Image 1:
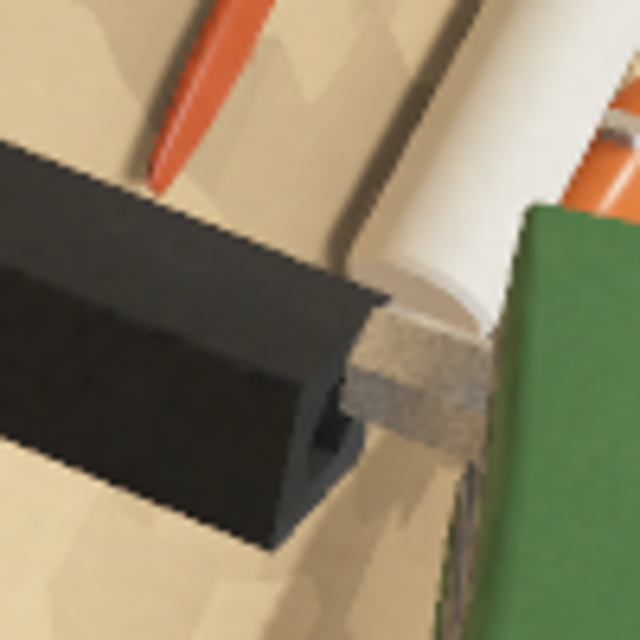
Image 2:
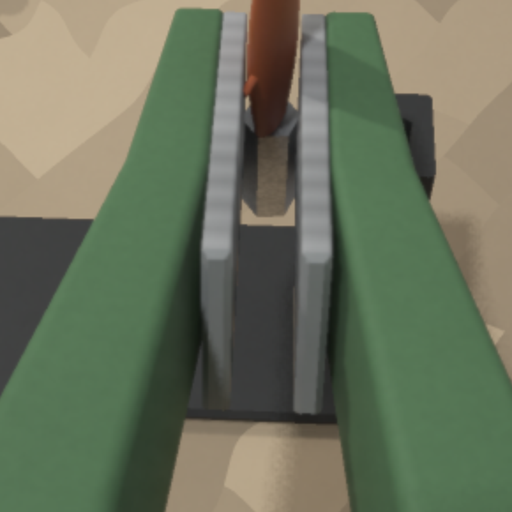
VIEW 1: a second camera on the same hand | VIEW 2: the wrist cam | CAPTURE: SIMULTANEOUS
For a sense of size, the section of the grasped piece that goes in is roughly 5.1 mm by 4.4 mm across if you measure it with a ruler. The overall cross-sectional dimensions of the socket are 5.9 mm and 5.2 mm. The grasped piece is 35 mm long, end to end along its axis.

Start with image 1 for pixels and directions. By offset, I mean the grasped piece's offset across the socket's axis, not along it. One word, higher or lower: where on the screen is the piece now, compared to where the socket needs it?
higher
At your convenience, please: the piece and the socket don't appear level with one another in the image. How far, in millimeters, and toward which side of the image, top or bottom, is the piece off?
Toward the top, 3 mm
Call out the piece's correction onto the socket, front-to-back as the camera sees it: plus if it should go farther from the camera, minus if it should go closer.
+16 mm
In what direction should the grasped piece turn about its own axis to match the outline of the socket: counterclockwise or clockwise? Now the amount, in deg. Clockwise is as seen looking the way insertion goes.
Counterclockwise, 24 degrees
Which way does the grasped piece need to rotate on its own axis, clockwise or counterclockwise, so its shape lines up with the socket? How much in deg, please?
Counterclockwise, 24 degrees
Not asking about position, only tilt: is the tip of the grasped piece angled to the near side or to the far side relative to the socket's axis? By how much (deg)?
Near side, 2 degrees
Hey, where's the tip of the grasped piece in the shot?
[365, 356]
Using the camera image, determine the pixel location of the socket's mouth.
[333, 424]
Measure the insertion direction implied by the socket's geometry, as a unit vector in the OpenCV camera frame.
[-0.90, -0.38, 0.20]
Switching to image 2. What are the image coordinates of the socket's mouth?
[386, 133]
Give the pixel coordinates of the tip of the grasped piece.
[268, 198]
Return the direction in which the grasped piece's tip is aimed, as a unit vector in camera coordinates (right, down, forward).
[0.02, 0.60, 0.80]
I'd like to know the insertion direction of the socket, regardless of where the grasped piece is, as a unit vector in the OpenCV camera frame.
[0.02, 0.57, 0.82]
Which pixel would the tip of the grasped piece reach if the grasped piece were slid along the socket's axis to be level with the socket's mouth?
[267, 224]
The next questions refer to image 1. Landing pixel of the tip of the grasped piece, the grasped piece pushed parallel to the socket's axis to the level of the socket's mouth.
[263, 314]
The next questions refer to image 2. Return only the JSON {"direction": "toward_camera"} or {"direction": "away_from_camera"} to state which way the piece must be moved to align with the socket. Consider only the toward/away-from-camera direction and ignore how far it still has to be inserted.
{"direction": "away_from_camera"}
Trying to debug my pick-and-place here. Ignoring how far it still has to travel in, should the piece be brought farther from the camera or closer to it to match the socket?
Farther
